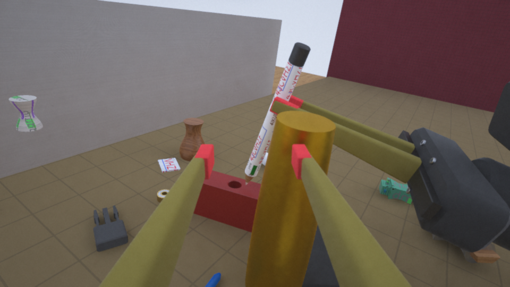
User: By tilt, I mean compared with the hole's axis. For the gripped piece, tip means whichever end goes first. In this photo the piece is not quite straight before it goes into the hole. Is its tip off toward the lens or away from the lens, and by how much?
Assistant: Away from the lens, 9.6°
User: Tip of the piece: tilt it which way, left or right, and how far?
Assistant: 11.4° to the right
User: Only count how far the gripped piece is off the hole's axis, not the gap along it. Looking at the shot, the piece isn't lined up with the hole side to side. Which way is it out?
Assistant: Right
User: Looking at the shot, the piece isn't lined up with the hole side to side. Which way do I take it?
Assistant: Left
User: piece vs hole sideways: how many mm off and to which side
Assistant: 11.3 mm, right
